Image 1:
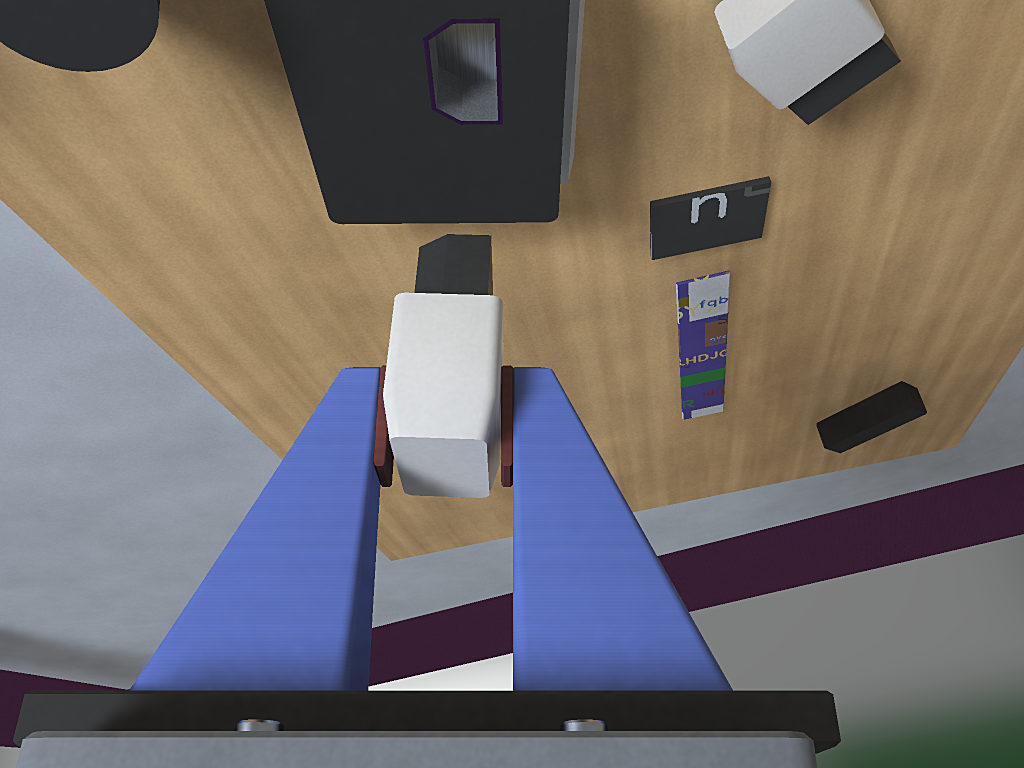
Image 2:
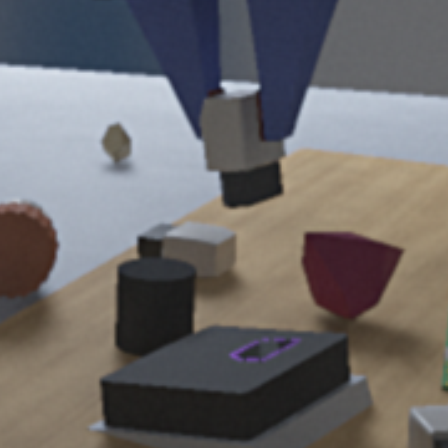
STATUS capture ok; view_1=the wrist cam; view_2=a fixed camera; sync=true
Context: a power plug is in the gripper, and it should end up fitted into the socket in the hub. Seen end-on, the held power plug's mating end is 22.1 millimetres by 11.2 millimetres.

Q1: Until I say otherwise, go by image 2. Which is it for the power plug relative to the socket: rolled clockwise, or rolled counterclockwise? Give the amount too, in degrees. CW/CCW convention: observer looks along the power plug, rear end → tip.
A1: Clockwise, 1°

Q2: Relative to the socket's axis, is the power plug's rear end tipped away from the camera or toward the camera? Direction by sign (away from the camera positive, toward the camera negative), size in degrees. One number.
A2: 1

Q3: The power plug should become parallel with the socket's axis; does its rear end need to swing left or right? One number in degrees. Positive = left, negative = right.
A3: -2

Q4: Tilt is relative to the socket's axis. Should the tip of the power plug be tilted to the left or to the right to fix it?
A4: The tip should be tilted to the left.

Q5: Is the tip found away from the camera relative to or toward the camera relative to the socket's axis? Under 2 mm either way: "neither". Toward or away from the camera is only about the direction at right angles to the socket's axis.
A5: neither
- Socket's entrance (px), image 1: (464, 75)
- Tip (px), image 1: (458, 276)
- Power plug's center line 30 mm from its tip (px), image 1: (444, 444)
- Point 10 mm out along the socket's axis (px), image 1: (463, 114)
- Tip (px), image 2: (251, 201)
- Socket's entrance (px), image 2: (262, 349)
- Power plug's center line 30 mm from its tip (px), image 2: (239, 105)
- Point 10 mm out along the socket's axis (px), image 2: (260, 317)
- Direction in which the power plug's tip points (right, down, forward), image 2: [0.12, 0.99, 0.00]
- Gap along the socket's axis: 46 mm
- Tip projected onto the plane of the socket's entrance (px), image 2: (263, 349)
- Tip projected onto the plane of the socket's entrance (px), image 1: (465, 74)

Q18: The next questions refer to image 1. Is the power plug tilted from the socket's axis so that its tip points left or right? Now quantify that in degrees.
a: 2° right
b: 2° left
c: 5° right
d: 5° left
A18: a

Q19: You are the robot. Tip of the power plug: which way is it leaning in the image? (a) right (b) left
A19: a
